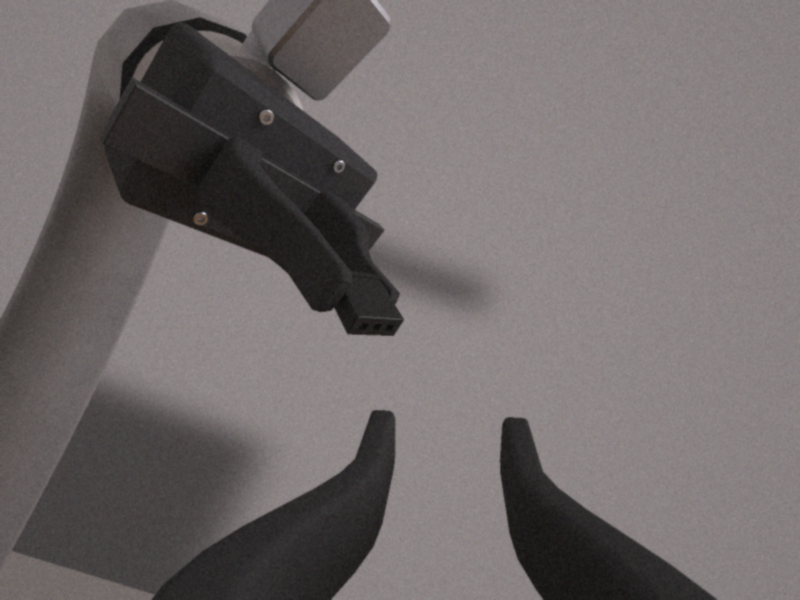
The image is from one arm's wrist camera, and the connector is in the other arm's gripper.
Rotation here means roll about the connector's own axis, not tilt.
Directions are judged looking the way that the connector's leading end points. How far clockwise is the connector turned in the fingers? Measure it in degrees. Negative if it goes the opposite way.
16
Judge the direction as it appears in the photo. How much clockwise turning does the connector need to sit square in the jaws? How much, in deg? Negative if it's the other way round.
16
